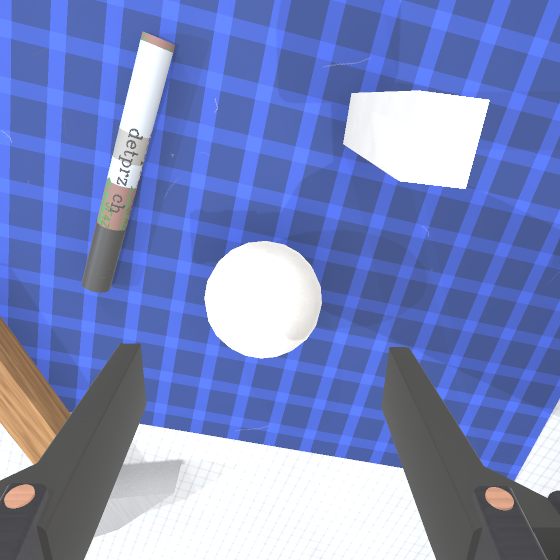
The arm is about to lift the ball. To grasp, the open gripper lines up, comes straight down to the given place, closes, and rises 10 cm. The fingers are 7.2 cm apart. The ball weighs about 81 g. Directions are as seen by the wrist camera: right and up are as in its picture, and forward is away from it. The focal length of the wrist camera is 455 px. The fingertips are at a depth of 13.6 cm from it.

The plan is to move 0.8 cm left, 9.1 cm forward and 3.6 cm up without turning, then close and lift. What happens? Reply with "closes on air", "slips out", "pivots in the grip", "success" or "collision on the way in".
slips out

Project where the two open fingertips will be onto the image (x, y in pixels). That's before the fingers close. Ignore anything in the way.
[183, 264] and [328, 267]

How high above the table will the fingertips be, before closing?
4.7 cm

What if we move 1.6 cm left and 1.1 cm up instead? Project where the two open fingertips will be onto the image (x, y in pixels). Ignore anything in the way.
[90, 339] and [332, 342]

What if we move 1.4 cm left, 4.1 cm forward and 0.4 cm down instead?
[139, 363] and [325, 365]

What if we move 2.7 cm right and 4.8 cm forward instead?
[245, 350] and [423, 353]

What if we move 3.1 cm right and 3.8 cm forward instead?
[256, 354] and [443, 357]

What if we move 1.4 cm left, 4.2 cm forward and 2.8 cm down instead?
[138, 425] and [323, 427]

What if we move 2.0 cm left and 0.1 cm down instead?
[77, 379] and [319, 382]

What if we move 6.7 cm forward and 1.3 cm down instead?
[189, 374] and [350, 376]

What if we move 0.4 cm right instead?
[157, 375] and [398, 378]
